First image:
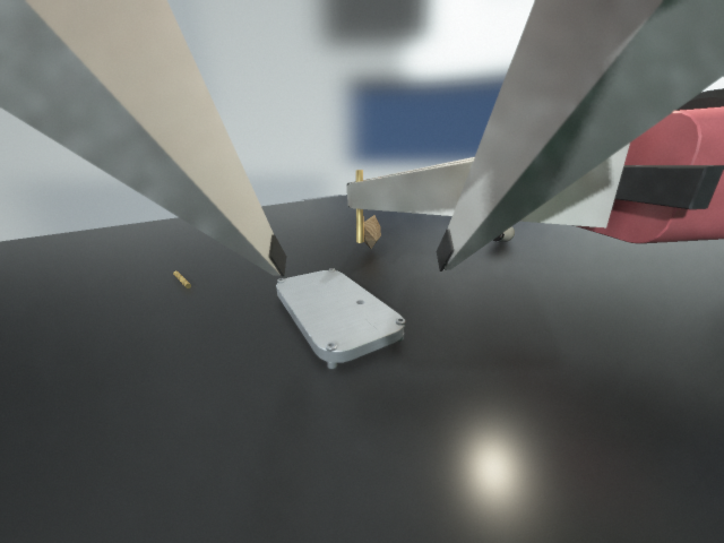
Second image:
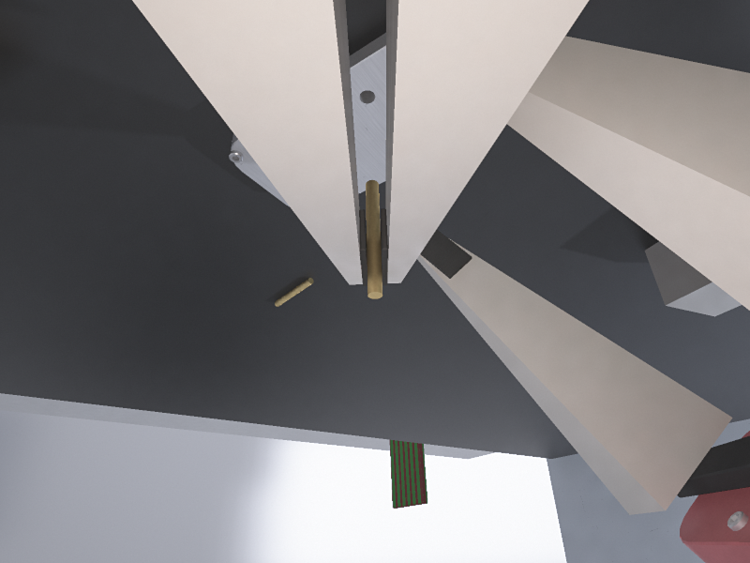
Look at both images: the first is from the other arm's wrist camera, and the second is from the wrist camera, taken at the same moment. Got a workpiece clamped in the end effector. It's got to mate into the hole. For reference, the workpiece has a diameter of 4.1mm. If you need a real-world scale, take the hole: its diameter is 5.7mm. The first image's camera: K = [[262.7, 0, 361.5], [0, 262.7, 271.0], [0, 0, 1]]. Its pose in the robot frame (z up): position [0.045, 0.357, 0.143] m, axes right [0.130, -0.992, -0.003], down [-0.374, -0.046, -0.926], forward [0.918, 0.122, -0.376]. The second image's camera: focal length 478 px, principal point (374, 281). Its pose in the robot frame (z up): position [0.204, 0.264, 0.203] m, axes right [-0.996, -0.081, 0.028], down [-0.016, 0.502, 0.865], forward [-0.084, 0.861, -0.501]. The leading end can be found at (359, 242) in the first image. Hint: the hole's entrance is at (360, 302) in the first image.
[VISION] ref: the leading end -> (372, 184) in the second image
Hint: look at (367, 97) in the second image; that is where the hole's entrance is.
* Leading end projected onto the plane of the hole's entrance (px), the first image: (360, 302)
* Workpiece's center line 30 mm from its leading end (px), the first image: (359, 188)
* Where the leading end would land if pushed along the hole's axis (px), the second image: (369, 97)
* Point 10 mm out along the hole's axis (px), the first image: (360, 288)
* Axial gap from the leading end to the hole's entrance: 40.5 mm
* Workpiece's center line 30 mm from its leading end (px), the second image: (374, 265)
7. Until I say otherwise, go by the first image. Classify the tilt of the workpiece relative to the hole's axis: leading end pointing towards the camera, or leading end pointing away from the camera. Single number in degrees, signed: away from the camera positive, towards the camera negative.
0
